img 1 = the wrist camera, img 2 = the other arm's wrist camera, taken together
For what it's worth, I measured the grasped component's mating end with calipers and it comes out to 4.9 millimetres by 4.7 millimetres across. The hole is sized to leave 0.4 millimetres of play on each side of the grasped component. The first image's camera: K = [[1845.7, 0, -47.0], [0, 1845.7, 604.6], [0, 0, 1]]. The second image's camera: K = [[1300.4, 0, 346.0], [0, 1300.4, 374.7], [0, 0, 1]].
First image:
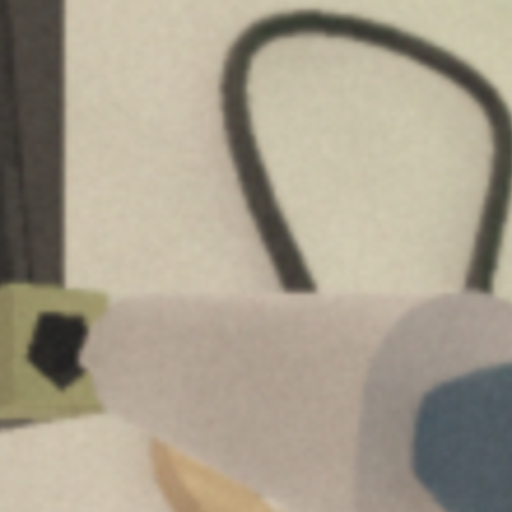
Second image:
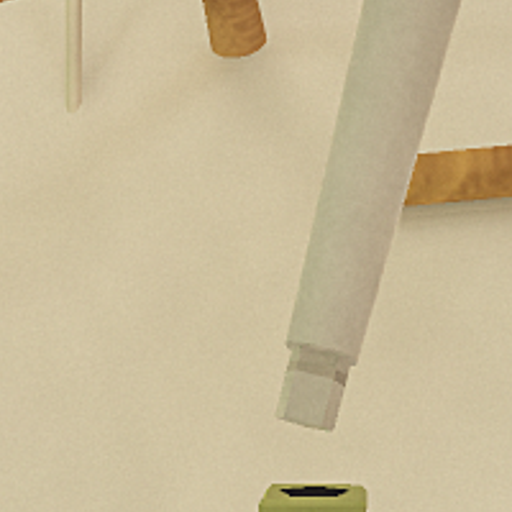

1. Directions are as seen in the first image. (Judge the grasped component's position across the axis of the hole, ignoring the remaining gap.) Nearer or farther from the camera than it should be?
farther
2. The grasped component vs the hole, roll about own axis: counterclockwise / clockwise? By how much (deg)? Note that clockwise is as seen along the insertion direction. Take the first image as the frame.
0.4° clockwise
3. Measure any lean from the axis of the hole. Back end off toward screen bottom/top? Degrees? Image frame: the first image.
Toward screen bottom, 7.6°
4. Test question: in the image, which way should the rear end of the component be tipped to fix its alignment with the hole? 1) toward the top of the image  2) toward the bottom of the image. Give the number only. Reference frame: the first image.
1
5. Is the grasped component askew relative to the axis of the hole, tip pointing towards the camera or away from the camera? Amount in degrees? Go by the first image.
16.4° away
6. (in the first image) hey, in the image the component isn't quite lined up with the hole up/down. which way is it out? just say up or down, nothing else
down
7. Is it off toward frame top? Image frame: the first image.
No
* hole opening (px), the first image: (61, 348)
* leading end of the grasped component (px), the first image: (113, 351)
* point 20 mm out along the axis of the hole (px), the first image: (226, 307)
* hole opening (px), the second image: (314, 491)
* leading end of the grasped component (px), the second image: (303, 423)
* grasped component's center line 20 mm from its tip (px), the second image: (364, 188)
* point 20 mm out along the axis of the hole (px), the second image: (315, 239)
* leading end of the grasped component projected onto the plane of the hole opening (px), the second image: (303, 489)
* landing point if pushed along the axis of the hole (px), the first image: (73, 360)
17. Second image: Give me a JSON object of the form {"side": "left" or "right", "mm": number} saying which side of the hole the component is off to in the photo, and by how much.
{"side": "left", "mm": 1}
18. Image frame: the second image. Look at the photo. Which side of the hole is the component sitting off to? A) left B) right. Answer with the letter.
A
